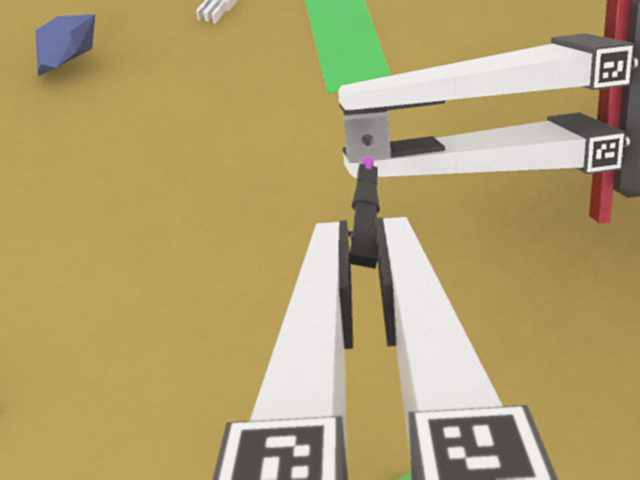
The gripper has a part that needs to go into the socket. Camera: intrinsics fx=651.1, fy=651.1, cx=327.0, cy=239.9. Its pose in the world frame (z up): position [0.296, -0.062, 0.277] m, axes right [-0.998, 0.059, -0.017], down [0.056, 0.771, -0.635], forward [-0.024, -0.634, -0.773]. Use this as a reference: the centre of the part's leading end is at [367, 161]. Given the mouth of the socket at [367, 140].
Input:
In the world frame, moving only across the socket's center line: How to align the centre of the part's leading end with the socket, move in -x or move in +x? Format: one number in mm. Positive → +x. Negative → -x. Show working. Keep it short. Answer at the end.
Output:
Move right ≈ 1.0 mm, along [-0.99, 0.01, 0.13]
Move away from the camera ≈ -0.5 mm, along [-0.11, 0.45, -0.89]
x: 1.0 × -0.99 + -0.5 × -0.11 = -0.9 mm
Answer: -0.9

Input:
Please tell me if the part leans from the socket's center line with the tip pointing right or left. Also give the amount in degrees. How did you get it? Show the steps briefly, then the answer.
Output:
Tip at [367, 161]
50 mm back along its center line: [364, 235]
If it were straight, that would be at [374, 212]
The difference has a component of 12.4 px left
At about 3.33 px/mm, that's 12.4 / 3.33 = 3.7 mm
Its rear end leans asin(3.7 / 50) = 4° that way, so its tip points right
Answer: Right, 4°

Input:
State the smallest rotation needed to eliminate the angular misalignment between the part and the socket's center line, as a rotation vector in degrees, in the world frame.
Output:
[9, -2, 3]

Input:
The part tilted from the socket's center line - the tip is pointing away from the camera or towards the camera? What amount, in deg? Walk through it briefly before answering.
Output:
Tip at [367, 161]
50 mm back along its center line: [364, 235]
If it were straight, that would be at [374, 212]
The difference has a component of 22.2 px away from the camera
At about 3.06 px/mm, that's 22.2 / 3.06 = 7.3 mm
Its rear end leans asin(7.3 / 50) = 8° that way, so its tip points towards the camera
Answer: Towards, 8°

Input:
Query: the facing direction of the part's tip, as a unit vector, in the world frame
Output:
[-0.12, -0.95, -0.30]

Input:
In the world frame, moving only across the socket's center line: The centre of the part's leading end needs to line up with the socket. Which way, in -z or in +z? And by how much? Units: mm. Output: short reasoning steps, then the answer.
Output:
Move right ≈ 1.0 mm, along [-0.99, 0.01, 0.13]
Move away from the camera ≈ -0.5 mm, along [-0.11, 0.45, -0.89]
z: 1.0 × 0.13 + -0.5 × -0.89 = 0.6 mm
Answer: +z, 0.6 mm
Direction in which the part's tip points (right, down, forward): [0.07, -0.55, 0.84]
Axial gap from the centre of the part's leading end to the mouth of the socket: 27.3 mm
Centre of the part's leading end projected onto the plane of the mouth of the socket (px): [365, 141]
